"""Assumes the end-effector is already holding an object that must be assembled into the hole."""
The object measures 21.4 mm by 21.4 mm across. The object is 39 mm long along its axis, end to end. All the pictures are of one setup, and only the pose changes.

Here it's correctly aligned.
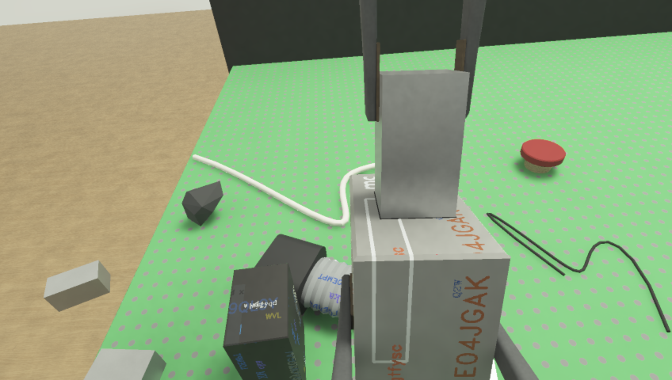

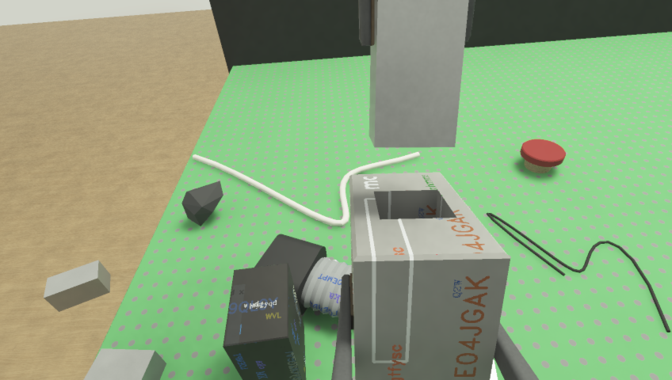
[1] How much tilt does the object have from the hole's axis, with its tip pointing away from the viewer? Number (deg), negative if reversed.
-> -4.1
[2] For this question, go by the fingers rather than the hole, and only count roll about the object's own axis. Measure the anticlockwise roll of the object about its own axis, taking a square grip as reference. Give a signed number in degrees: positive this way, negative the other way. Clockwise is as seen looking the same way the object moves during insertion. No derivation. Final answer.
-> 0.0
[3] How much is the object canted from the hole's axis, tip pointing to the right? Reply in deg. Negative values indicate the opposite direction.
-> -0.7
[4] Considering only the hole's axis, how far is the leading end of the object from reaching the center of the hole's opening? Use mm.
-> 20.1 mm

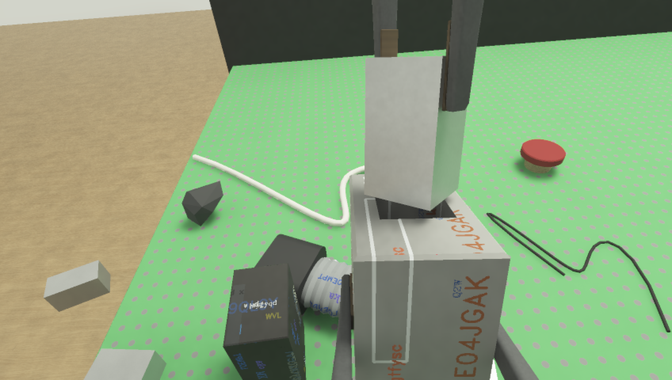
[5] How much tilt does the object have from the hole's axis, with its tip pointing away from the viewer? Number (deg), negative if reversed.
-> -1.0
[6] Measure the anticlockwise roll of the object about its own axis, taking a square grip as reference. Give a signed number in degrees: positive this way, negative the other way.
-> +22.8
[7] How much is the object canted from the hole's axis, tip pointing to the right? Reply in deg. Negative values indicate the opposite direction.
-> -0.7
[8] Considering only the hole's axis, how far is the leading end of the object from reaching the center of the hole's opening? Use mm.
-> 4.0 mm

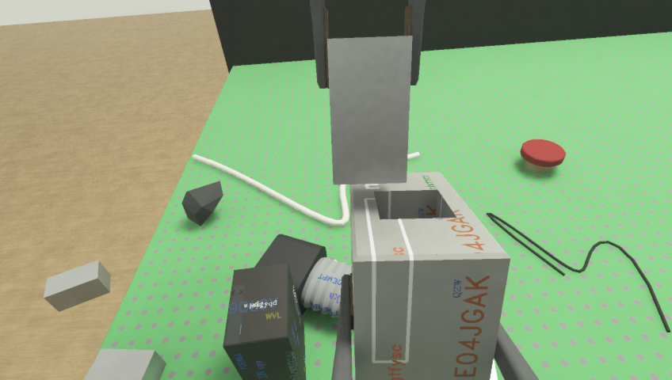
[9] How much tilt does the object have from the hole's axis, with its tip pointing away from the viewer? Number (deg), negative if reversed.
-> 0.0
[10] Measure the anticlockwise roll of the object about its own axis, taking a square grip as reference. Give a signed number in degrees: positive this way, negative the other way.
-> 0.0
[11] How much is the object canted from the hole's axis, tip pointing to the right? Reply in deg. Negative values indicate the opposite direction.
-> 0.0
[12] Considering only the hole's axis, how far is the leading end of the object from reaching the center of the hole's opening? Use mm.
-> 9.1 mm

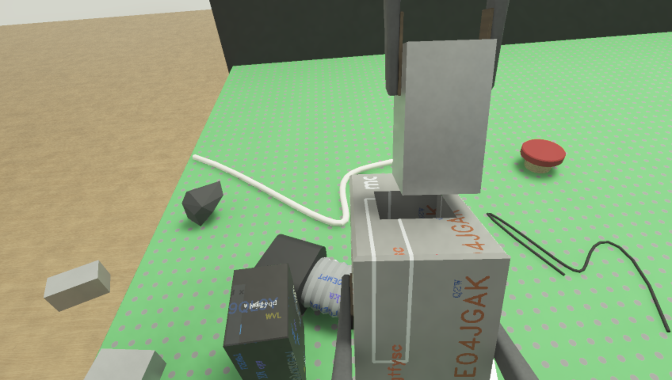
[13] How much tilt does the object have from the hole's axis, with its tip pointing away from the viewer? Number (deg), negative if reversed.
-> -2.4
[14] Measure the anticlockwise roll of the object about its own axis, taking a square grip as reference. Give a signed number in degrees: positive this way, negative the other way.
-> 0.0
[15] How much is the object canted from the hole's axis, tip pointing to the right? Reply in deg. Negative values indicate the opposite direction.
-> +0.3
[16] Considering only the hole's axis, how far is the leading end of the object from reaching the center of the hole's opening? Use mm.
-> 7.2 mm

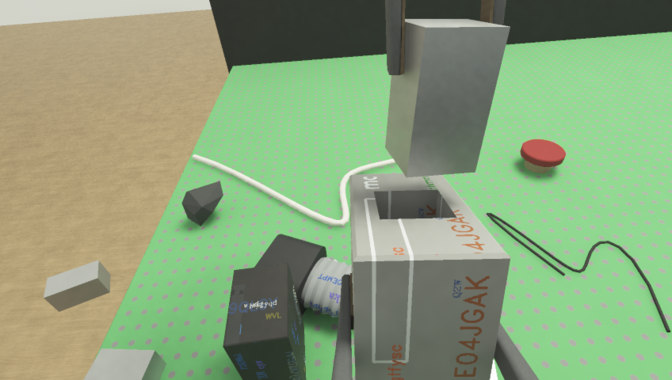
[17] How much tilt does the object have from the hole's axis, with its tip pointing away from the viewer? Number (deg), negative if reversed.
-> +8.7
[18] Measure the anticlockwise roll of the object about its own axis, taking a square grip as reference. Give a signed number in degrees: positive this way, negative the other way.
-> +7.0
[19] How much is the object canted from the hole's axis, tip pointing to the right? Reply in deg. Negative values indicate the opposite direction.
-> -4.6
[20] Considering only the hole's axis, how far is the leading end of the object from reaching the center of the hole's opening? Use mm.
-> 12.7 mm

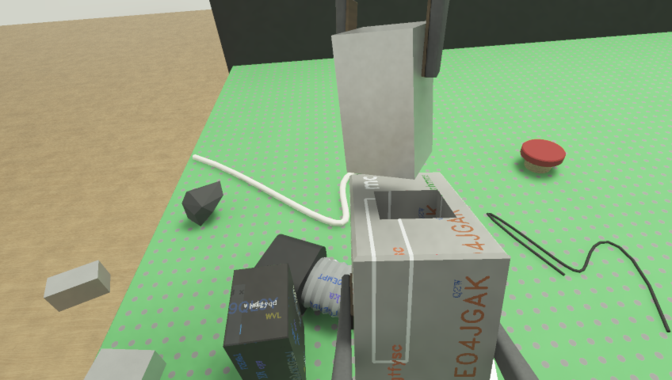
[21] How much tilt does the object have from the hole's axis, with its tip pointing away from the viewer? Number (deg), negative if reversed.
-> +7.3
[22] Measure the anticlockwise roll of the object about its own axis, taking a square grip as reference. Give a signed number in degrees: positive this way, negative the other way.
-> +0.2
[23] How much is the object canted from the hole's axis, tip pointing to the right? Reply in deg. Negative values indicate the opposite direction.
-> +3.4
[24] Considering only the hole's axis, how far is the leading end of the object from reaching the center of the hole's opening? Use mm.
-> 12.0 mm

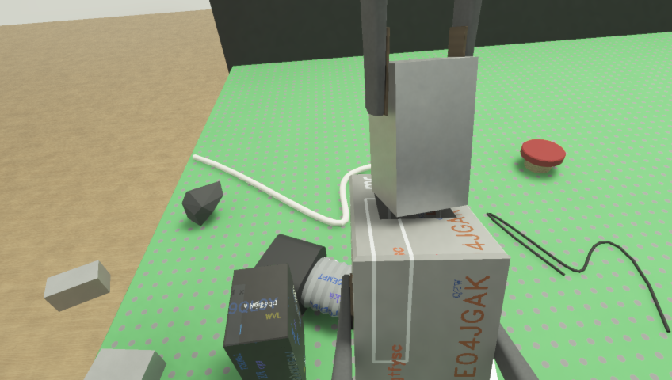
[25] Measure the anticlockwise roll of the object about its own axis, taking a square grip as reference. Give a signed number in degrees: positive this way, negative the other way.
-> -11.6
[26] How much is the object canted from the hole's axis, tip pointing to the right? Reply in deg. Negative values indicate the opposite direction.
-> +2.0
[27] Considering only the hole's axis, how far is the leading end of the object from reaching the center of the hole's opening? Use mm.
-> 3.3 mm
